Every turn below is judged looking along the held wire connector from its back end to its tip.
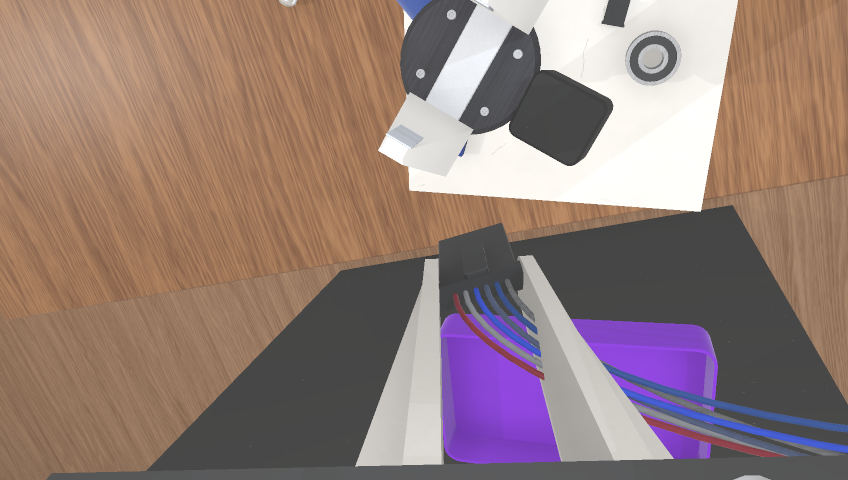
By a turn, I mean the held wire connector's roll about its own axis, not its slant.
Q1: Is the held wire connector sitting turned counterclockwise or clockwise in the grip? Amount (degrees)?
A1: counterclockwise, 15.4°
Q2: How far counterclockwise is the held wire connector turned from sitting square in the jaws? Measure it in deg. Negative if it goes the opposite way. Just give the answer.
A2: 15.4
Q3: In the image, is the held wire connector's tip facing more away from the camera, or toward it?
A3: away
